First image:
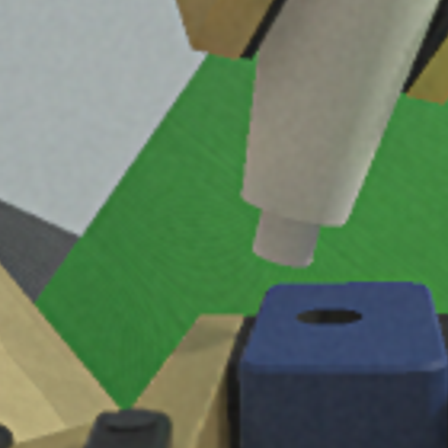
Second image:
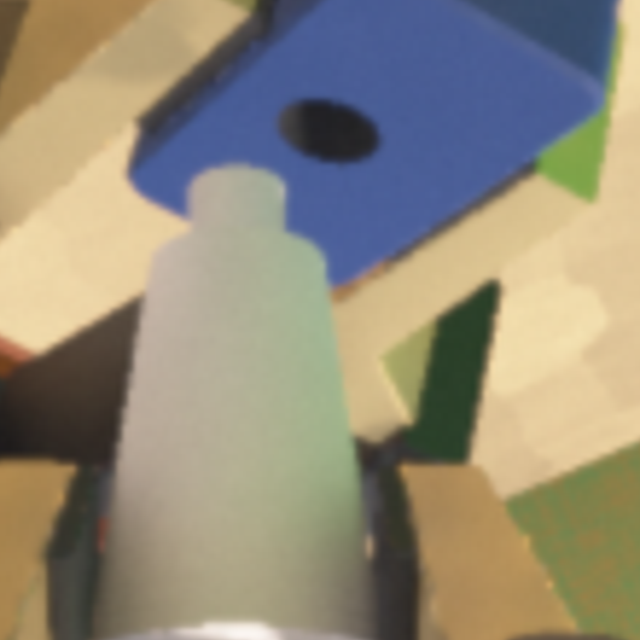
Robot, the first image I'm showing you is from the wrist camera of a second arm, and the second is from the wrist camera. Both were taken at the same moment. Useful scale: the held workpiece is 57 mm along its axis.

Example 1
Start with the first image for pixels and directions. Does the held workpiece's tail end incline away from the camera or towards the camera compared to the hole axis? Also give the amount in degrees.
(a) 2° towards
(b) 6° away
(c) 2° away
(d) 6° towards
a

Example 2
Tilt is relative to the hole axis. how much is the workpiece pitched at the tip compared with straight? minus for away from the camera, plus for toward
-2°

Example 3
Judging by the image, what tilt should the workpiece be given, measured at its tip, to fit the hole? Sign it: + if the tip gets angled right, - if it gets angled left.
15°

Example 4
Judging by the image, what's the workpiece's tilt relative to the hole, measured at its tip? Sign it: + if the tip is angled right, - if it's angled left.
-15°
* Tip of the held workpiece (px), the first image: (281,257)
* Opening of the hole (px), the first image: (329,316)
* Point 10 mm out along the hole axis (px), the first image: (328,234)
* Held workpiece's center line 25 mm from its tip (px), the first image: (335,50)
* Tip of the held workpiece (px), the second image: (237,186)
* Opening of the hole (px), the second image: (328,132)
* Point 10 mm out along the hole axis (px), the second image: (301,239)
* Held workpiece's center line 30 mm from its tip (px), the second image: (236,585)
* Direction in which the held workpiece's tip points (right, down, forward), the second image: [0.00, -0.92, 0.39]
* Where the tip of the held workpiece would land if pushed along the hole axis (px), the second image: (259,106)
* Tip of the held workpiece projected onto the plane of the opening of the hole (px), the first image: (282,319)
